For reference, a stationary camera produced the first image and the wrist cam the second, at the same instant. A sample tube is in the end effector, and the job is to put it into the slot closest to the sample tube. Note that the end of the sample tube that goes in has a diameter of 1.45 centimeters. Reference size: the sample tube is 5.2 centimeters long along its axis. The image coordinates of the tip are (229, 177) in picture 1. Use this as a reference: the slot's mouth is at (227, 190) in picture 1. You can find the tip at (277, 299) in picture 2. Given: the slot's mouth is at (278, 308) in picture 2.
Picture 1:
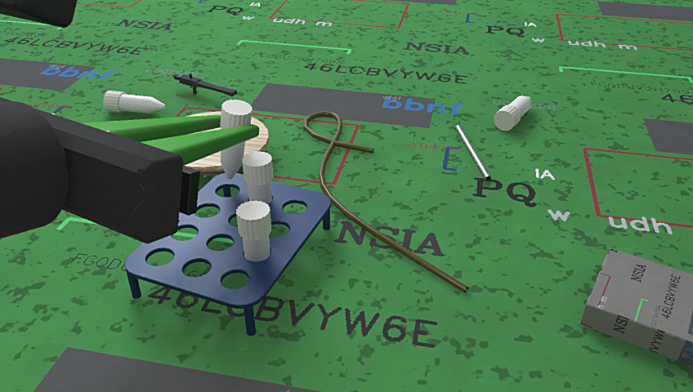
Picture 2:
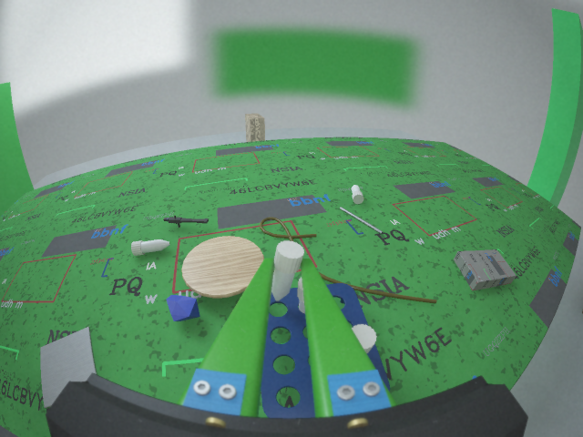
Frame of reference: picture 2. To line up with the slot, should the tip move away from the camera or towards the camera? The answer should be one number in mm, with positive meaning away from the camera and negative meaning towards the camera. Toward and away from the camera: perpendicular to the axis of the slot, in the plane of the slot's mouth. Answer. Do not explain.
-4.3
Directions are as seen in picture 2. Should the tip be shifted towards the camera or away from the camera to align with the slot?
towards
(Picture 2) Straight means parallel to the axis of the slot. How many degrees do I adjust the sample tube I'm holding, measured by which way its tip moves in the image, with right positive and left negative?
11°
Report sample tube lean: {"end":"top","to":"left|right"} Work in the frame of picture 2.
{"end":"top","to":"right"}
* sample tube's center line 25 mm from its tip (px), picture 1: (233, 145)
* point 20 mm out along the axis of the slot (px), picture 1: (224, 163)
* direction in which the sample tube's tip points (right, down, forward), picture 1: [-0.19, 0.78, 0.59]
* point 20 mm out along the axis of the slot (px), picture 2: (277, 294)
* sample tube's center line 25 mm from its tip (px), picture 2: (283, 278)
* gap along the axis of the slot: 7.3 mm
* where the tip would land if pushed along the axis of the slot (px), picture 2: (277, 304)
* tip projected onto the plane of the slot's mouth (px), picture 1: (231, 186)
